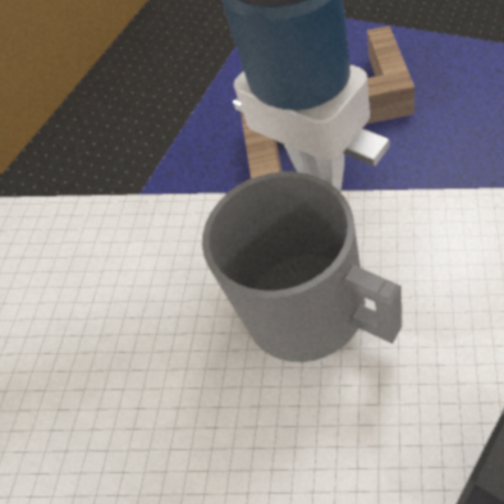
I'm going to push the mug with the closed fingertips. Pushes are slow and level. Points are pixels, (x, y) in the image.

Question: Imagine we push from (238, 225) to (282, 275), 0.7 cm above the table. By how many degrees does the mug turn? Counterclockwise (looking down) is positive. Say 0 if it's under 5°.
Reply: 0
